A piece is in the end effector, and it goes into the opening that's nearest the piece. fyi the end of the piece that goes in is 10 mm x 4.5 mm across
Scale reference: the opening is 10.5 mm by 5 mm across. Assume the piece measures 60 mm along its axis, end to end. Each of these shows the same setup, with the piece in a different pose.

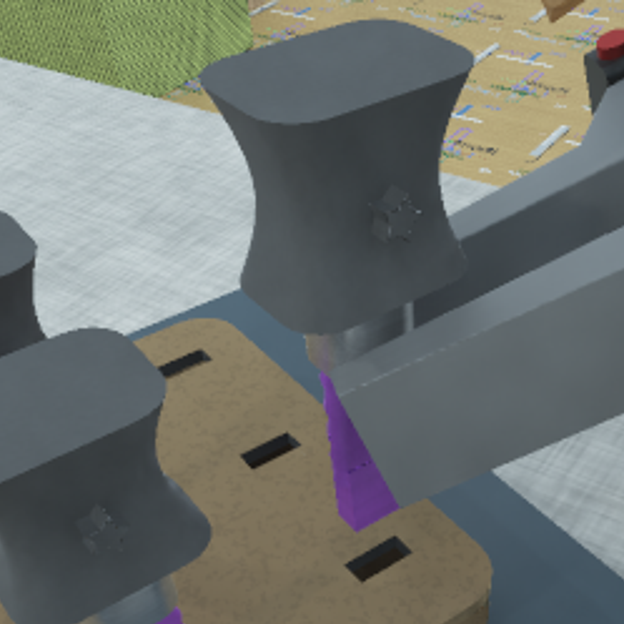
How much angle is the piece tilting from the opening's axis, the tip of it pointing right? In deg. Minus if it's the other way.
0
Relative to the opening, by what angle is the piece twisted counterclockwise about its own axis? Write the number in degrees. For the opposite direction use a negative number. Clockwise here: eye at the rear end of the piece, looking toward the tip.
0

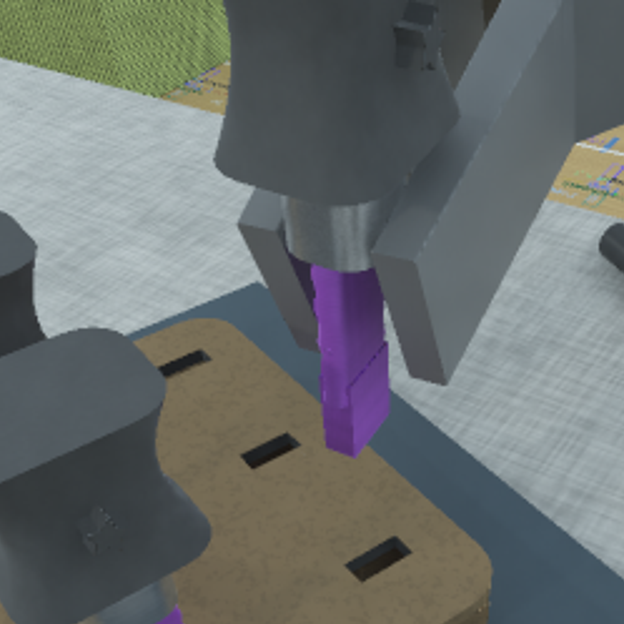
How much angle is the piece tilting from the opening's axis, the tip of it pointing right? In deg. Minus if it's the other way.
-2
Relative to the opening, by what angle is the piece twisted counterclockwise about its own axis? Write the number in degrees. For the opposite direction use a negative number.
+26

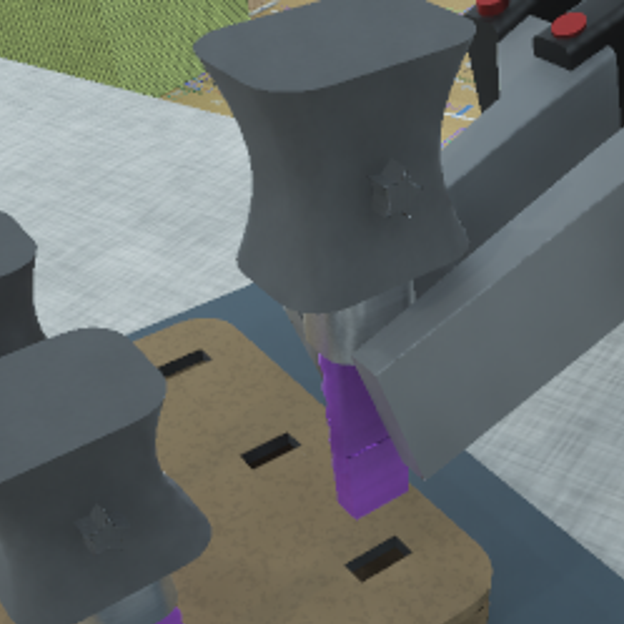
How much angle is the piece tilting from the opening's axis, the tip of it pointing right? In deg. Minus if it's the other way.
0
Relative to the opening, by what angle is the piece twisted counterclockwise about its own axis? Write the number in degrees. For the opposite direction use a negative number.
0
